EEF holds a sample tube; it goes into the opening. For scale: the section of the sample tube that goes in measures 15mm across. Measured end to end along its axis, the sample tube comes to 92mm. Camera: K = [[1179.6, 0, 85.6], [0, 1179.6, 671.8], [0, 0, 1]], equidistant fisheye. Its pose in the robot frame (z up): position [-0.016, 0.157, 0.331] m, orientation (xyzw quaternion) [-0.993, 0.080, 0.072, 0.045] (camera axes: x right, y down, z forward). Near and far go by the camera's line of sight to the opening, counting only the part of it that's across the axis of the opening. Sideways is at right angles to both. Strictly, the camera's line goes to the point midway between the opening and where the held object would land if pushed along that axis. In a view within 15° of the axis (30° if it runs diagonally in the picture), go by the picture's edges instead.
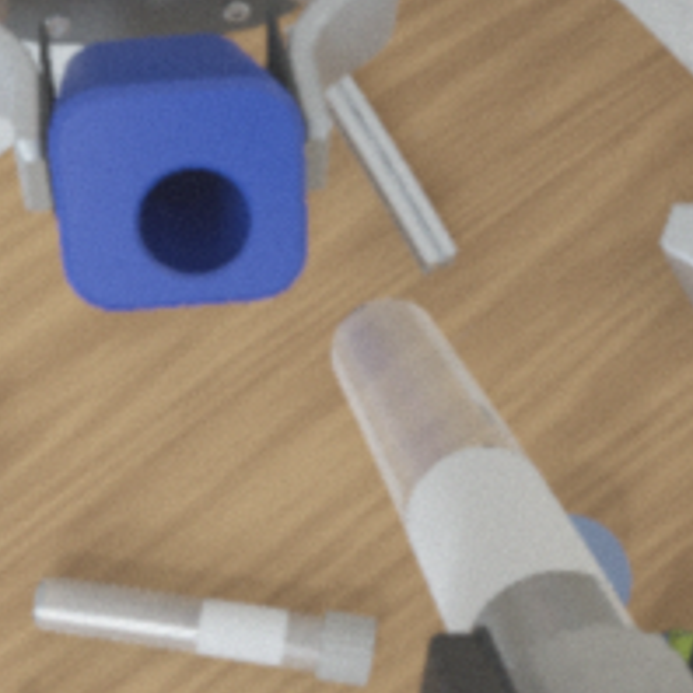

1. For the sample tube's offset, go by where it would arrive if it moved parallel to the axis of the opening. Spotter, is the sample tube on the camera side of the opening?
No

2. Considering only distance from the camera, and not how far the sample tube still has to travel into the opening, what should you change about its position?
Move it closer to the camera

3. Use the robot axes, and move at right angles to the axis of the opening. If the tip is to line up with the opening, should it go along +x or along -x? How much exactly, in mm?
-x, 21.9 mm

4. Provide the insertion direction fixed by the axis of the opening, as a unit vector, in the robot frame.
[0.00, 0.67, -0.74]

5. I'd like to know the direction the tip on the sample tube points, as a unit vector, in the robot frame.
[0.00, 0.67, -0.74]

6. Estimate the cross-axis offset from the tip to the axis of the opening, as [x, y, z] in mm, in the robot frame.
[-21.9, 14.0, 12.6]
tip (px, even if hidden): (384, 347)
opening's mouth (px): (195, 223)
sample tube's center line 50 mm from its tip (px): (489, 534)
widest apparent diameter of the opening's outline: 114 px
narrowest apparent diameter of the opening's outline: 107 px
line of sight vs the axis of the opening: 16°
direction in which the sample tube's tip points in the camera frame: [0.01, -0.60, 0.80]
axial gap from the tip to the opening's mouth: 9.8 mm
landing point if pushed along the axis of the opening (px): (369, 323)
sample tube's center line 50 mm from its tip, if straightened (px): (489, 534)
